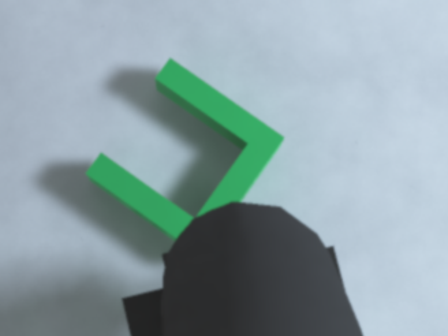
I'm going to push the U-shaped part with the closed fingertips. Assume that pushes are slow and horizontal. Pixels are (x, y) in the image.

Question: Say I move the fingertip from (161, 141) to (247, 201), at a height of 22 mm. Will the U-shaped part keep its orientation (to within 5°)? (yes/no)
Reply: yes
